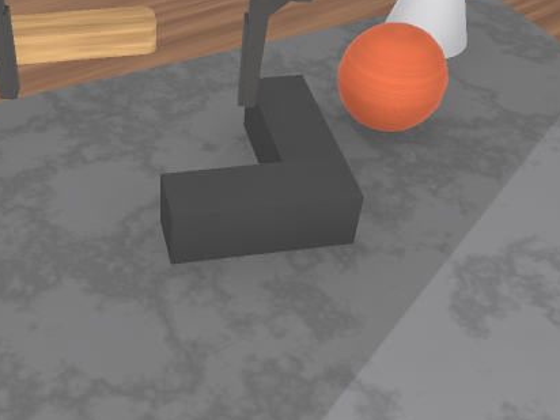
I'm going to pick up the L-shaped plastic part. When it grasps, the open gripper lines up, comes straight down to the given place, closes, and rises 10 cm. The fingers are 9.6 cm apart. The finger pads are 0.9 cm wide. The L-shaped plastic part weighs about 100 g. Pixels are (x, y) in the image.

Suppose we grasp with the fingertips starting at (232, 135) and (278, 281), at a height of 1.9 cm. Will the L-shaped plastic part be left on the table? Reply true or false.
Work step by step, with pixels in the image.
Way in: clear.
The fingers overlap it by 0.9 cm from their tips.
Width at the pads: 2.8 cm
Once gripped, the pads press on it head-on.
Weight: about 100 g
Center of mass: (273, 176), 2.5 cm horizontally from the middle of where it's gripped
The pads can hold that.
Answer: false
